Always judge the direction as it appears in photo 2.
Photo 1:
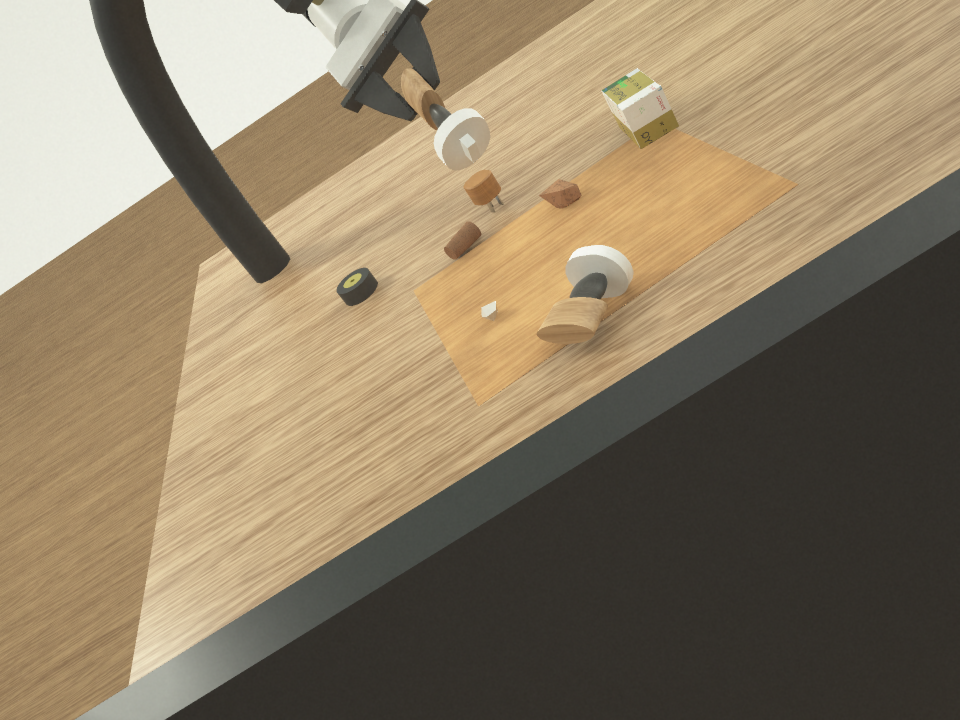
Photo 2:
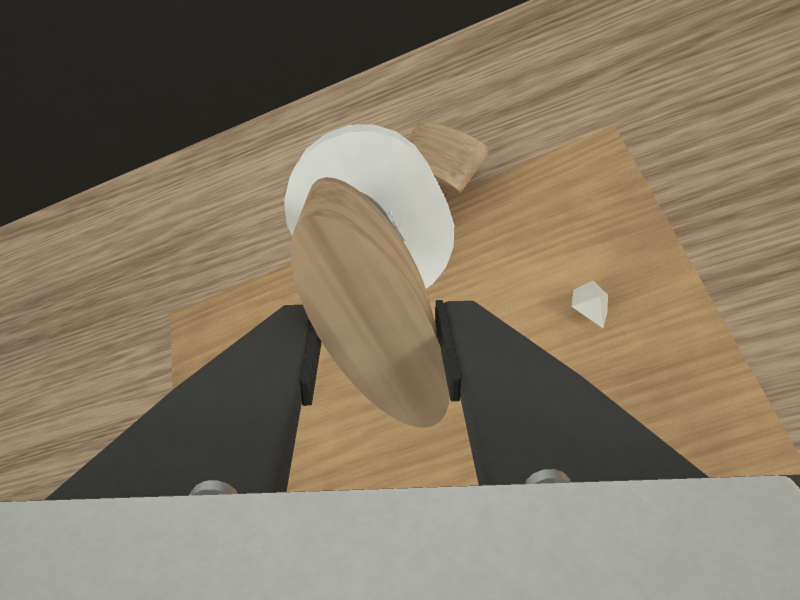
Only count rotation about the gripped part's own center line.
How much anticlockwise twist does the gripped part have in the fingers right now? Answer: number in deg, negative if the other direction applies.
27
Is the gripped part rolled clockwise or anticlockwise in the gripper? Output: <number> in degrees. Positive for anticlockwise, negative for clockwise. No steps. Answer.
27
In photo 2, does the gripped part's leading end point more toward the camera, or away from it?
Away
